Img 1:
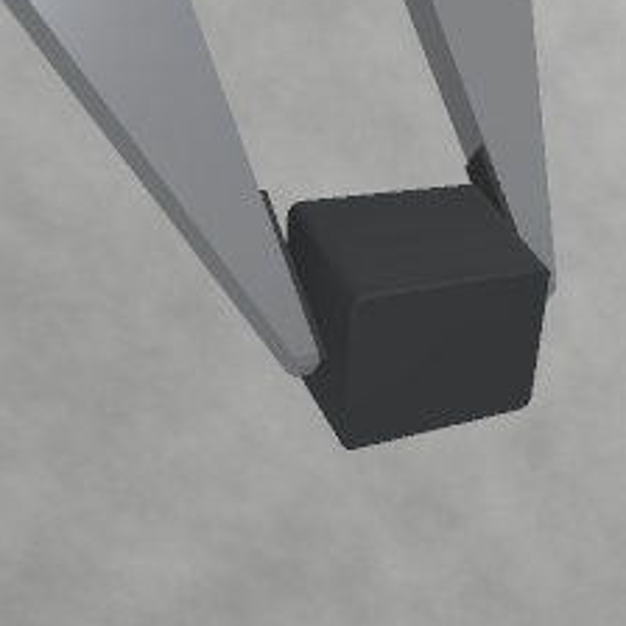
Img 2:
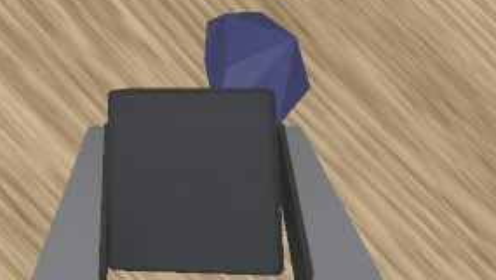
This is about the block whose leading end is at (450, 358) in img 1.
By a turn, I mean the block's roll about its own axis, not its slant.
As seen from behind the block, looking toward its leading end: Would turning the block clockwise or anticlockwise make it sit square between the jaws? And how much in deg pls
Clockwise, 8°
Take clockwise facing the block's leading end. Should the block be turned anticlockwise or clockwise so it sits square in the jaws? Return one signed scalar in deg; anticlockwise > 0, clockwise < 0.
8
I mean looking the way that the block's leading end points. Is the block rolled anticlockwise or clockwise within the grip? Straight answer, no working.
Anticlockwise
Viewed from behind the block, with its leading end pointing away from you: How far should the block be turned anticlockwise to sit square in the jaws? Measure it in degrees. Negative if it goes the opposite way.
-8
